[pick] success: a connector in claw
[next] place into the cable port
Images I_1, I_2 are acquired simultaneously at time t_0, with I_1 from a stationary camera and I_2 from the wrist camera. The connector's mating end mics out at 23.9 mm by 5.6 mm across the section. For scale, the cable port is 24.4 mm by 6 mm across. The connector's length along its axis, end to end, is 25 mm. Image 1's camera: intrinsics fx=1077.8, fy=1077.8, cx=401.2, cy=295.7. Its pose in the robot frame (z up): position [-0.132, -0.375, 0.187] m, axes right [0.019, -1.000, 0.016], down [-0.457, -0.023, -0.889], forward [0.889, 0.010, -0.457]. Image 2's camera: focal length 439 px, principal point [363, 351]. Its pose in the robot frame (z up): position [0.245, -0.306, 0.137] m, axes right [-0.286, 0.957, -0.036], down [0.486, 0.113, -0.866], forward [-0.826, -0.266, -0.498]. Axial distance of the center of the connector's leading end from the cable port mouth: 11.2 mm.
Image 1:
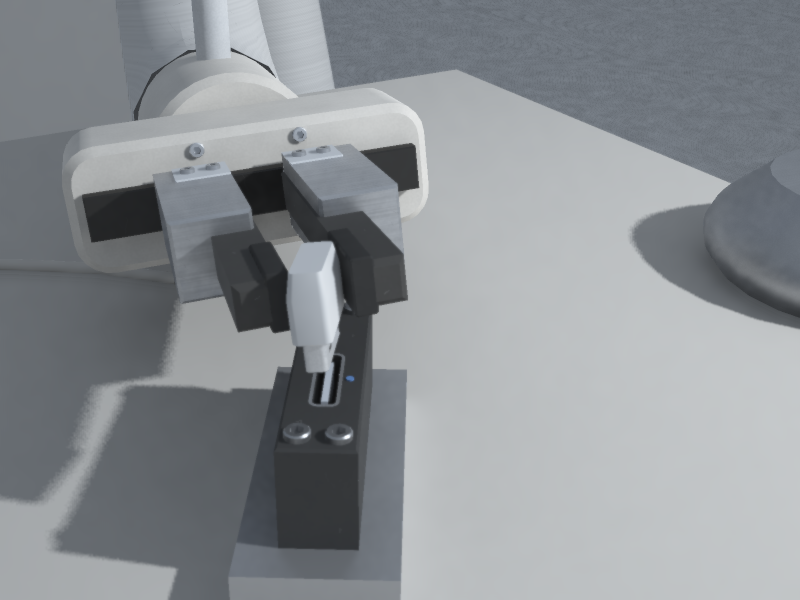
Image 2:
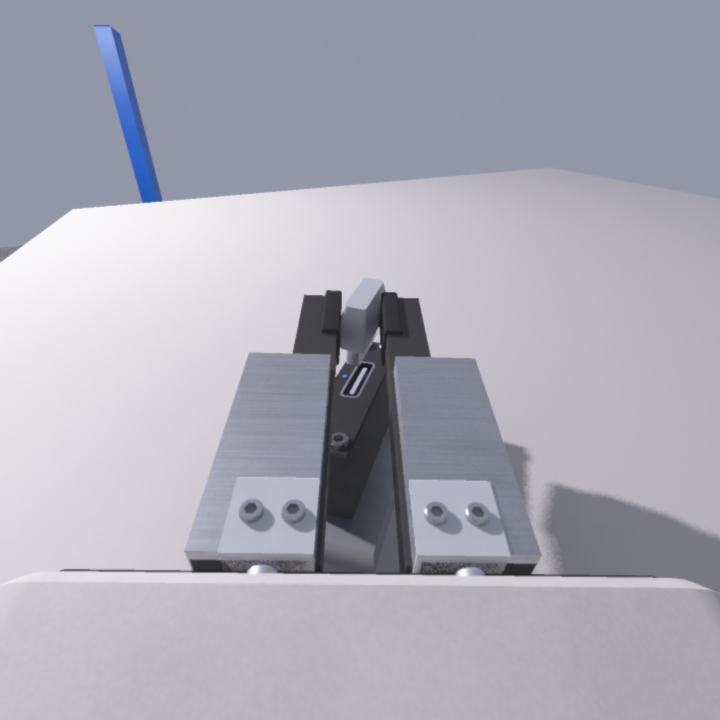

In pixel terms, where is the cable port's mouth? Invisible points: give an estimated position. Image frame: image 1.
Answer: [327, 378]
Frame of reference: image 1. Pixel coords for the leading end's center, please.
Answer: [323, 352]
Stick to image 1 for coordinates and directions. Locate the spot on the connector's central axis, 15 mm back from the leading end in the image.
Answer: [316, 296]
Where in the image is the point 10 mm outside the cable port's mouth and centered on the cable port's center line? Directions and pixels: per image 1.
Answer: [326, 345]
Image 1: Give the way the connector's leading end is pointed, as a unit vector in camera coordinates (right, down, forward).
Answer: [0.09, 0.93, 0.36]
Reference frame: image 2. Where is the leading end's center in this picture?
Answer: [362, 347]
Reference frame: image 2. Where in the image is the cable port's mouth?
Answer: [358, 378]
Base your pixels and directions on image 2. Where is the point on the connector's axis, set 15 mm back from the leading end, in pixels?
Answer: [363, 316]
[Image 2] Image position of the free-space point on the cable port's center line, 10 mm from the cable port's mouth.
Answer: [357, 357]
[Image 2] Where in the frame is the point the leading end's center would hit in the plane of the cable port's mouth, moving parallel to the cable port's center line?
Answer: [363, 371]
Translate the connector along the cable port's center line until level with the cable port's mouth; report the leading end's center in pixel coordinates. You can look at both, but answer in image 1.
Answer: [324, 390]
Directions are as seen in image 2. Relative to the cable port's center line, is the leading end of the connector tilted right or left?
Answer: left
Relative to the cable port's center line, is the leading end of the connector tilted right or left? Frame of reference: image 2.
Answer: left
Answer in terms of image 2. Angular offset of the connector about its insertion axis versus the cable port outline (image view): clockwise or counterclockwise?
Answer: clockwise
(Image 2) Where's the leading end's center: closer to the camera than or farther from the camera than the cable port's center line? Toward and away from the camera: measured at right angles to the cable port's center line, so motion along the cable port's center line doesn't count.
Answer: farther
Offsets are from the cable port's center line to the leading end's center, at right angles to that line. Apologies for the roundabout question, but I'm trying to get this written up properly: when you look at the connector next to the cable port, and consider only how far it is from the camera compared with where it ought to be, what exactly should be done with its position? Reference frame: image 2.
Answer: Move it closer to the camera
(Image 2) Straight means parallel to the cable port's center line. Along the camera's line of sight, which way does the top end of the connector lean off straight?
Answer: Toward the camera
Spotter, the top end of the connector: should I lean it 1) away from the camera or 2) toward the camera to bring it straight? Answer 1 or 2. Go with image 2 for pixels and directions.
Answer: 1
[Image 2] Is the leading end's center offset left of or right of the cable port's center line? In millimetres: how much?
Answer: 2.1 mm right
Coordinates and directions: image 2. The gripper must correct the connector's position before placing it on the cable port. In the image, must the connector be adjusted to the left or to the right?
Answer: To the left
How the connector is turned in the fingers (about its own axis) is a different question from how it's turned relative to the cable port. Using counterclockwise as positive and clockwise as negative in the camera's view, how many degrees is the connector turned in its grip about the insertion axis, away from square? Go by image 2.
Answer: -19°
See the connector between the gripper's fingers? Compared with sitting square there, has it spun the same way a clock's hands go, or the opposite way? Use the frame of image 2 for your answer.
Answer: It has spun the same way as a clock's hands, by 19°.
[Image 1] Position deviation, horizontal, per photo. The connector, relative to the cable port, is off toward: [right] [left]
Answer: Left
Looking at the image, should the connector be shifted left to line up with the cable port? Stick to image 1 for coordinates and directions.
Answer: No
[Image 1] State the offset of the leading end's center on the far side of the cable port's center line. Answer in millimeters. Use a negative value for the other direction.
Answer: -5.6
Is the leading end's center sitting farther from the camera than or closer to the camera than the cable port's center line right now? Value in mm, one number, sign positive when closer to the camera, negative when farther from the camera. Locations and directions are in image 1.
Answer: 5.6
